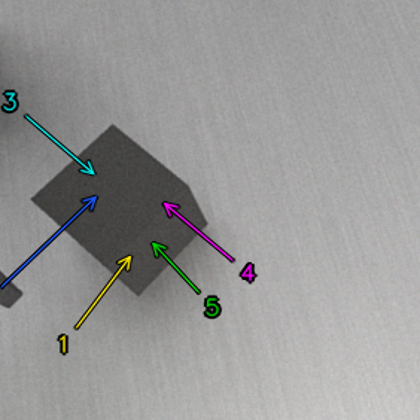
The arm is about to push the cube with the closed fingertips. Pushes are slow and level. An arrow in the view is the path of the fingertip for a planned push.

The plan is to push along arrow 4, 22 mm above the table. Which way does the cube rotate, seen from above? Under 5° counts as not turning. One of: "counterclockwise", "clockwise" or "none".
counterclockwise
